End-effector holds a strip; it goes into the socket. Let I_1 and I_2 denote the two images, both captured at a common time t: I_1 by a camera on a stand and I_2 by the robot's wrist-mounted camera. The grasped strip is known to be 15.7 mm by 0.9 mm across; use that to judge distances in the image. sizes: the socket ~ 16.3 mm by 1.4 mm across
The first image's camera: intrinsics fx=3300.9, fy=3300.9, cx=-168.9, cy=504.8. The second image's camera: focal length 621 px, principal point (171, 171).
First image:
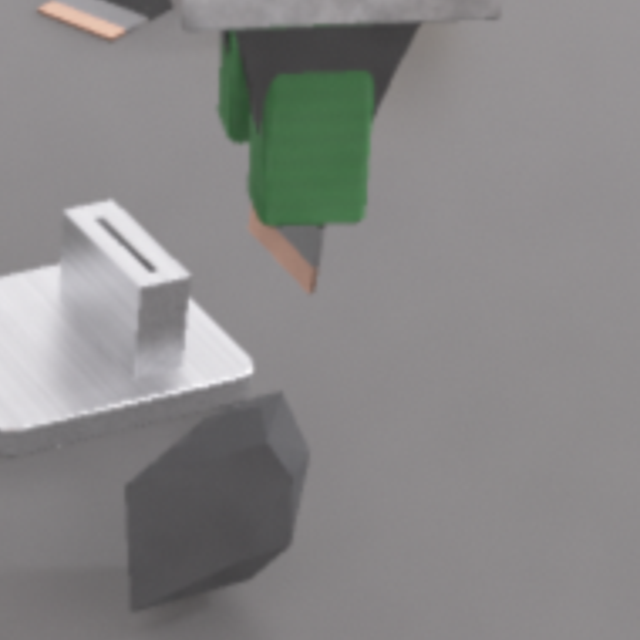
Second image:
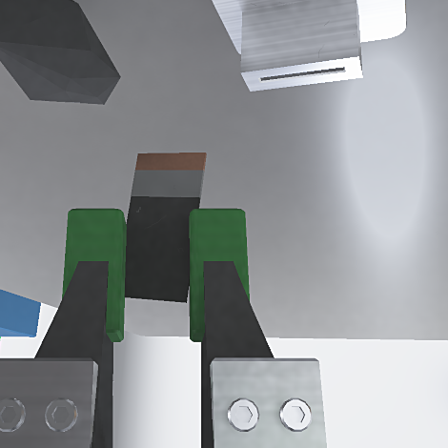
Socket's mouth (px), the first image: (126, 242)
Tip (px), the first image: (280, 260)
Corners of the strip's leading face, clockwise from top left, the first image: (247, 229), (253, 227), (314, 293), (308, 294)
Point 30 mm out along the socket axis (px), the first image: (140, 45)
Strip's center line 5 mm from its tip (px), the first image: (286, 228)
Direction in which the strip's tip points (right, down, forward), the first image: [-0.05, 0.78, 0.63]
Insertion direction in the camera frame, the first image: [-0.01, 0.82, 0.57]
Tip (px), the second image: (171, 153)
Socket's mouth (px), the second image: (301, 75)
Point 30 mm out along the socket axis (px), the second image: (303, 220)
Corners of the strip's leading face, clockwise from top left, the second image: (137, 153), (205, 152), (206, 153), (139, 154)
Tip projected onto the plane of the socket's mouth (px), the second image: (175, 106)
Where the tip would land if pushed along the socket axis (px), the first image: (273, 335)
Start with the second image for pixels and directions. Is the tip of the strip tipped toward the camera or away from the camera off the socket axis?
Toward
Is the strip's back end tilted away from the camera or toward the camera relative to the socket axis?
Away
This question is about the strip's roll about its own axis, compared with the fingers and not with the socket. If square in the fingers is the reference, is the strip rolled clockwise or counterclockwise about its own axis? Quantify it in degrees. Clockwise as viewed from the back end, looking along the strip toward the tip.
Counterclockwise, 21°
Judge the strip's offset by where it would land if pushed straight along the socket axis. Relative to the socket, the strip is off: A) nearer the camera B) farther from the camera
B
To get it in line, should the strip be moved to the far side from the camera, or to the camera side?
To the camera side, 14 mm.
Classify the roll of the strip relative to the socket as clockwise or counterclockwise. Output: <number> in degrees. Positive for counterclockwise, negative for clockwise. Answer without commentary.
0
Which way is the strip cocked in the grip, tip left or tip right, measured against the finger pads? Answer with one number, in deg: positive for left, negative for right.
-8
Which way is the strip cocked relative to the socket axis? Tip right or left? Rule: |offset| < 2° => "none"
Right
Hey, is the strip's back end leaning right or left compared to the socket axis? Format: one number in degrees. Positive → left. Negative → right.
+4
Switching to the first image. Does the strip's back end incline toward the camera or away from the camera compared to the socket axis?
Toward
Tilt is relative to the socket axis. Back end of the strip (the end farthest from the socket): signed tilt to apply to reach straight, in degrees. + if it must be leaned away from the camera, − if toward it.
4°
